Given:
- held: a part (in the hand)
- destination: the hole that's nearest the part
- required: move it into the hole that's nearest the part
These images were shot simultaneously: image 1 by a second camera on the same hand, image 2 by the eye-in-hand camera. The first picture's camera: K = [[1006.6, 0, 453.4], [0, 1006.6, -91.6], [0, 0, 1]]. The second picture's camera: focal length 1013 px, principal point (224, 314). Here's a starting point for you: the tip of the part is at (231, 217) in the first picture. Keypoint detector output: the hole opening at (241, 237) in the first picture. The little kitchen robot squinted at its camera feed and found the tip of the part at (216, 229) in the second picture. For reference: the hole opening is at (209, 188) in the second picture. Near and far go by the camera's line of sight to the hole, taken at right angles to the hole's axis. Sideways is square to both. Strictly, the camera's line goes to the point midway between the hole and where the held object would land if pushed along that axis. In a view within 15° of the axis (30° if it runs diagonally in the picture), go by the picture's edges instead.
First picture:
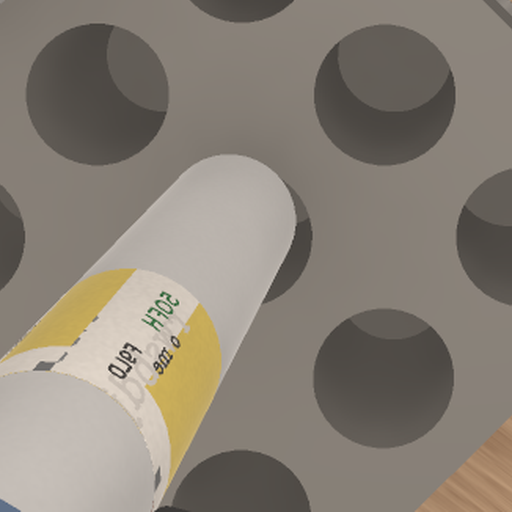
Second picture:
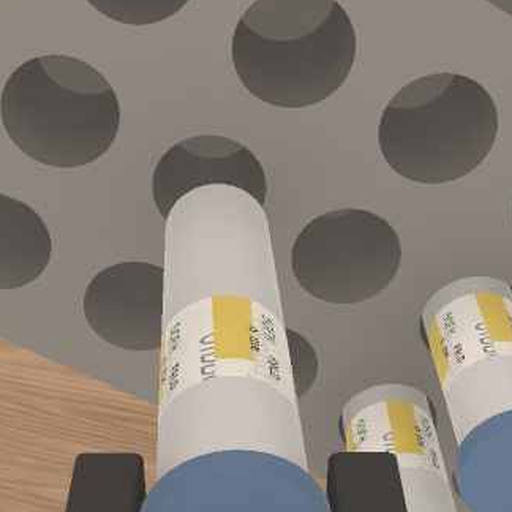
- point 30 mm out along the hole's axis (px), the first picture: (204, 302)
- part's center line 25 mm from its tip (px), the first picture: (190, 274)
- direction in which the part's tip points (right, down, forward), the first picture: [0.03, -0.05, 1.00]
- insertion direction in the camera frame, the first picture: [-0.02, -0.02, 1.00]
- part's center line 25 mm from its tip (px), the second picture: (220, 282)
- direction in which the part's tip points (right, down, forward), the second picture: [-0.03, -0.51, 0.86]
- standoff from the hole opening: 8.5 mm
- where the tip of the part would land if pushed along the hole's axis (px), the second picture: (217, 212)
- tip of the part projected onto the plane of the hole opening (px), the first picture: (240, 202)
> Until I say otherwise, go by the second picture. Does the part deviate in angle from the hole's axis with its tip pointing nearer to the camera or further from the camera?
further
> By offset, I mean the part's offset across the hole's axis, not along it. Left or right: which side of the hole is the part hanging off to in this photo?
right
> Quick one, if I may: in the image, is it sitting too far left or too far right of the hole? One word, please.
right
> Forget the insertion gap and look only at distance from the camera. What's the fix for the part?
Move it toward the camera.
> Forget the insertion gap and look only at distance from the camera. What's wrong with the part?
Too far from the camera.
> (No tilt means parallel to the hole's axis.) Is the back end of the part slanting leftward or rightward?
It slants rightward.
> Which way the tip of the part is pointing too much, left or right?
It points too much to the left.
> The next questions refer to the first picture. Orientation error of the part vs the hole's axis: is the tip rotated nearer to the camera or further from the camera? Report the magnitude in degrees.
3° nearer
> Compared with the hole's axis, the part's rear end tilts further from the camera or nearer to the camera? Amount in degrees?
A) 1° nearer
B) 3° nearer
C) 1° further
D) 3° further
D
